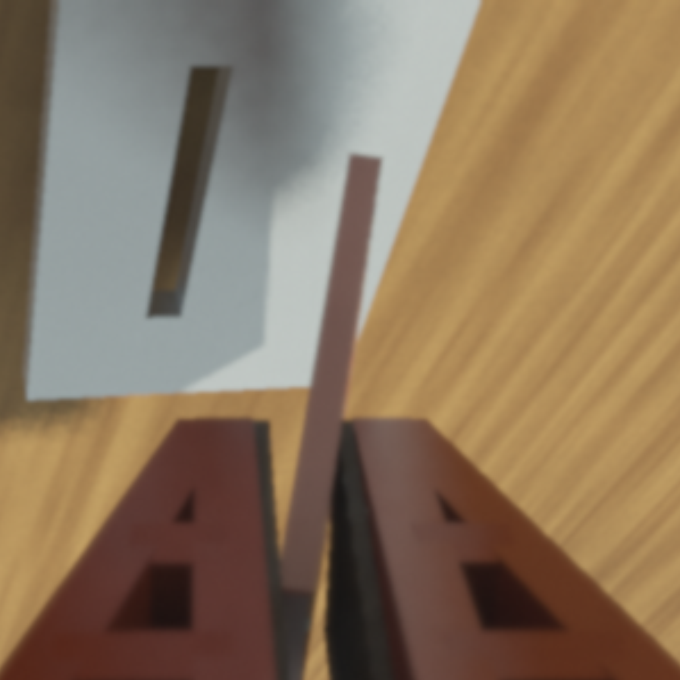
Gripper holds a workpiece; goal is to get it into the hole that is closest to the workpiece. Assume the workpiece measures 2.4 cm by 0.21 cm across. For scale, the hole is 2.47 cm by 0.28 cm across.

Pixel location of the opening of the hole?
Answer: (185,203)

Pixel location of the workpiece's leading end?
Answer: (350,280)

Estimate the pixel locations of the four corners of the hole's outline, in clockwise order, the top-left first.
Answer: (190,65), (233,65), (181,316), (145,318)

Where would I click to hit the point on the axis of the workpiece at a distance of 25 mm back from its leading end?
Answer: (299,590)

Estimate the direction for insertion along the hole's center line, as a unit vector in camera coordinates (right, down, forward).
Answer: [-0.19, -0.87, 0.46]

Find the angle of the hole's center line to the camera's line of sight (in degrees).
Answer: 48°

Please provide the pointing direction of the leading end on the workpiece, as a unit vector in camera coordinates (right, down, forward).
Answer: [0.16, -0.87, 0.48]

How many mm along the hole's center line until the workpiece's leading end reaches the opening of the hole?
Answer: 9 mm

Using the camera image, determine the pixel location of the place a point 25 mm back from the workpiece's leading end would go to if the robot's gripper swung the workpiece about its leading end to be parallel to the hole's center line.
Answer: (438,590)

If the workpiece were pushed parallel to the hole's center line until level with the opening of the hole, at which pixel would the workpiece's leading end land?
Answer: (323,187)

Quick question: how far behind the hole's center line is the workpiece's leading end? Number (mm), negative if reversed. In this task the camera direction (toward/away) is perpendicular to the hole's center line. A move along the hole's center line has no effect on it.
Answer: 2

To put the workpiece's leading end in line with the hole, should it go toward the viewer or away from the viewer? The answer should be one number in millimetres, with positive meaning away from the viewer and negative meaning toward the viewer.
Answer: -2

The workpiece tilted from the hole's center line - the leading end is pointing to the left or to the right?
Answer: Right

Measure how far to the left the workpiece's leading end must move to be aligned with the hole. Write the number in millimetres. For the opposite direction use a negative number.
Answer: 10

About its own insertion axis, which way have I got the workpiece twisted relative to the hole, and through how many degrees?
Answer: Counterclockwise, through 8 degrees.

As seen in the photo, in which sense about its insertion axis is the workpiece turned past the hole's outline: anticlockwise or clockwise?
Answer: anticlockwise

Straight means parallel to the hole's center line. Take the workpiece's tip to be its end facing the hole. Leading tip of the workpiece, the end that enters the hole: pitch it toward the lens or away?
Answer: Toward the lens
